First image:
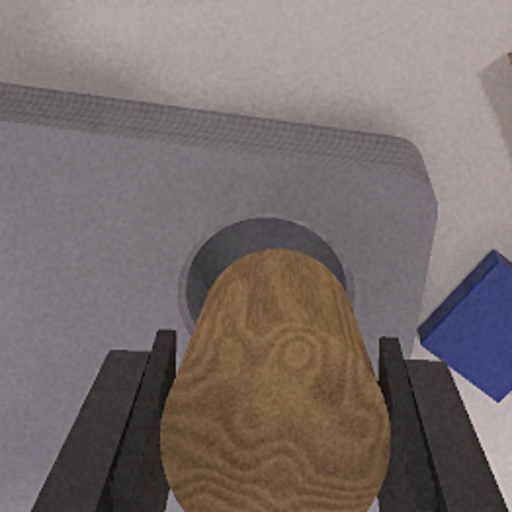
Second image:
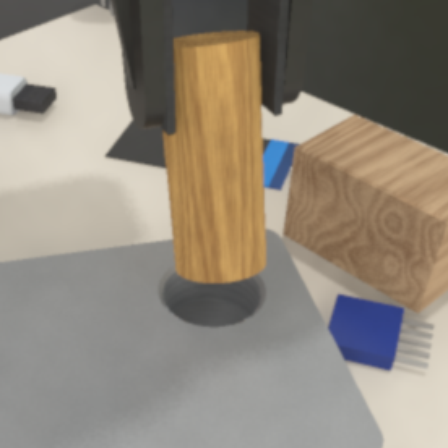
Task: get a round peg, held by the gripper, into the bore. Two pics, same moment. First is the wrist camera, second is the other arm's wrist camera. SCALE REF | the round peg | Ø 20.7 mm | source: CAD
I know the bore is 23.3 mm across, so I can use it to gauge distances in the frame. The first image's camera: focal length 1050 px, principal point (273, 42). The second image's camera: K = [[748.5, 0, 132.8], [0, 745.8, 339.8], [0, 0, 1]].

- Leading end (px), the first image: (277, 325)
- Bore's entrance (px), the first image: (266, 296)
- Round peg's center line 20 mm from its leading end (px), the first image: (276, 361)
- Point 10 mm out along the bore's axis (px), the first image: (264, 332)
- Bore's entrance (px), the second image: (211, 289)
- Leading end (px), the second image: (220, 264)
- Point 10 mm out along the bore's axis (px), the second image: (213, 256)
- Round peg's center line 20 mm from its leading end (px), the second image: (215, 179)
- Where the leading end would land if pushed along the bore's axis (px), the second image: (219, 289)
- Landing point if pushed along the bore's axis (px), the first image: (277, 298)
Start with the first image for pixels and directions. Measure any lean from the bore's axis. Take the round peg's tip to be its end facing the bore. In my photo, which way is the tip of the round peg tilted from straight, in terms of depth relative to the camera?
Away from the camera
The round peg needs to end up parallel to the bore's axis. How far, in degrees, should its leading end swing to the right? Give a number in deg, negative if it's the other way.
0
